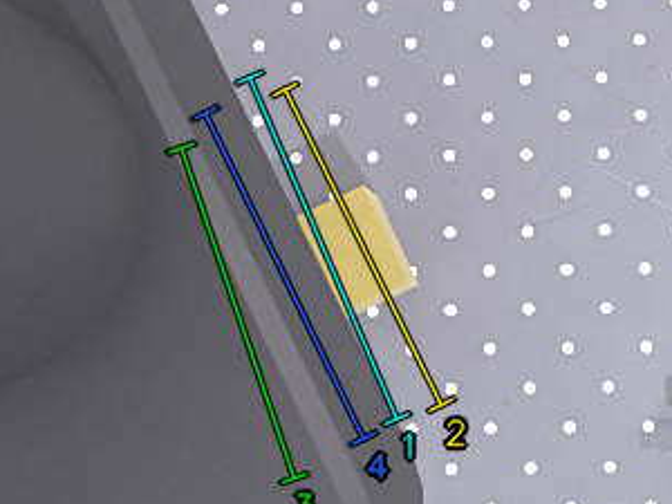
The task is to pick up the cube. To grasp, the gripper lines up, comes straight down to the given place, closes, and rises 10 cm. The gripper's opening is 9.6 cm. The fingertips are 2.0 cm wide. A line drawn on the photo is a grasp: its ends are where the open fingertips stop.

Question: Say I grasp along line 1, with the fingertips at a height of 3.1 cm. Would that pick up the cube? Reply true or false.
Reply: false
